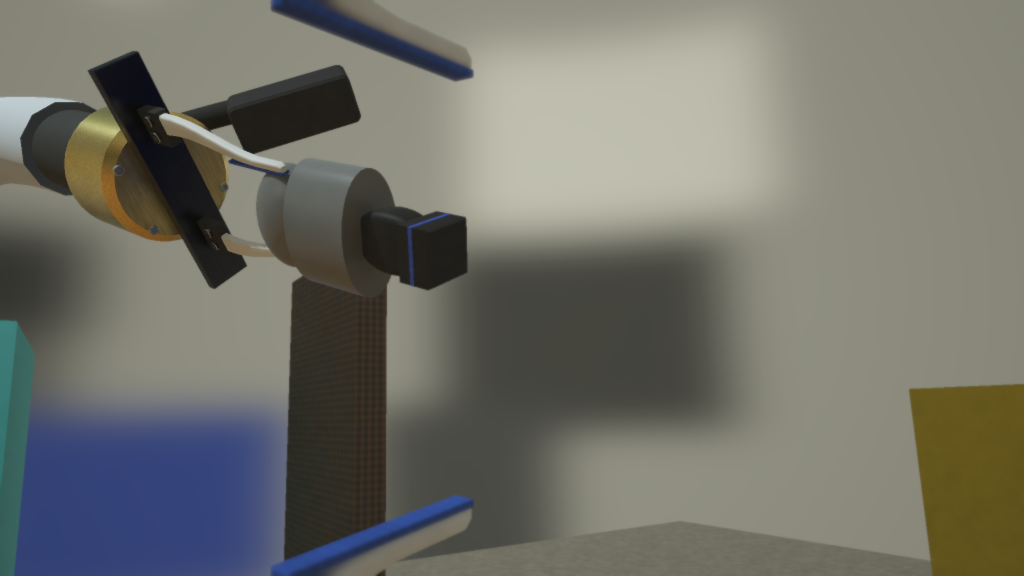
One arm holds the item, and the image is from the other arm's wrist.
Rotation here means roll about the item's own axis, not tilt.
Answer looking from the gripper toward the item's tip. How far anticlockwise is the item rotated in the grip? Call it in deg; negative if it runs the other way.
19

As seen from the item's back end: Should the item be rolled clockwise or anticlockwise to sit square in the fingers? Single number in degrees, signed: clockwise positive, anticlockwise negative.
19
